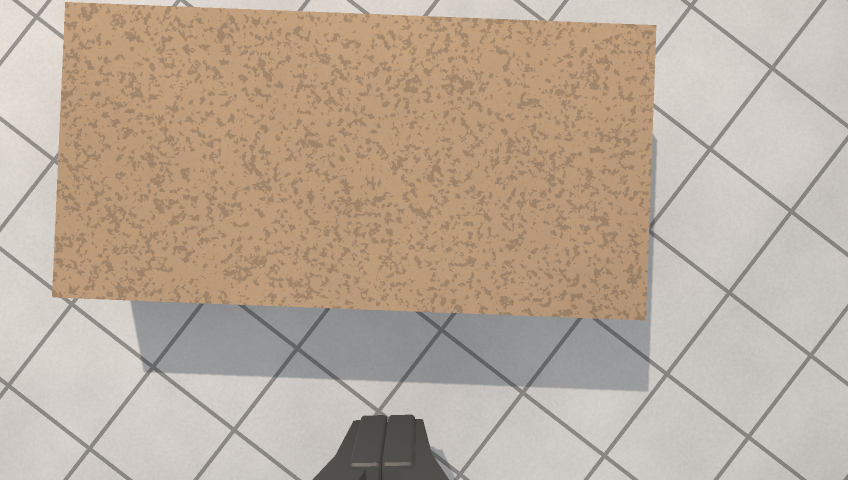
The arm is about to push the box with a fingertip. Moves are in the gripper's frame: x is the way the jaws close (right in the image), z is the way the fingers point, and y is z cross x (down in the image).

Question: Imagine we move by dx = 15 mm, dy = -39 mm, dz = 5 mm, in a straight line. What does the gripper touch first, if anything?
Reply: The box
